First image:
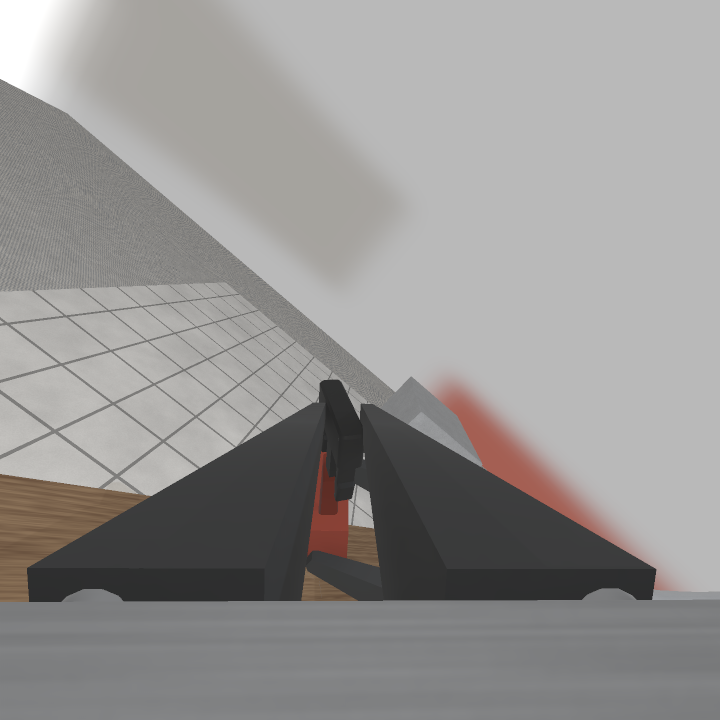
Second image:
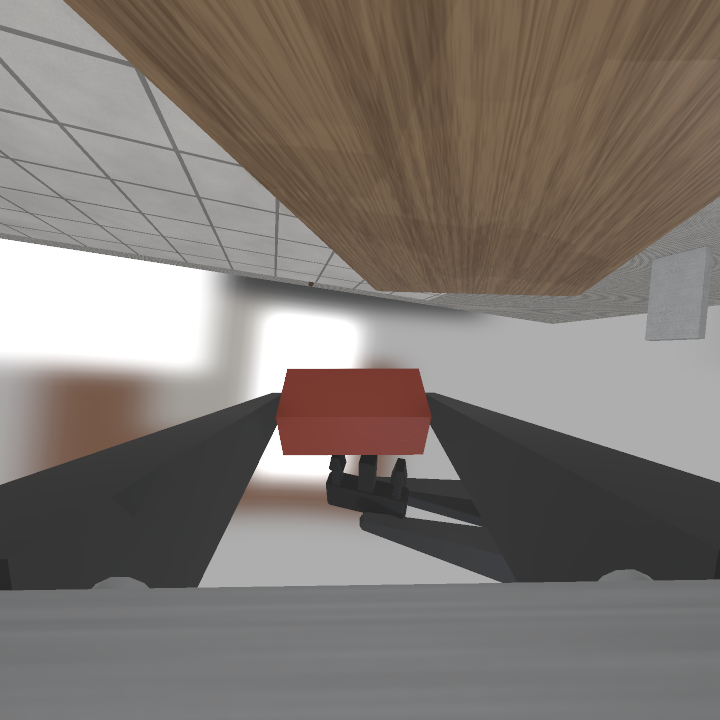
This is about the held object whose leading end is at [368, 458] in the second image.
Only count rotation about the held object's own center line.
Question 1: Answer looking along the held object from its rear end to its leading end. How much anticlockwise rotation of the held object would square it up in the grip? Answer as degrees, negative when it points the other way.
-15.2
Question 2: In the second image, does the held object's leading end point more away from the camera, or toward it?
toward
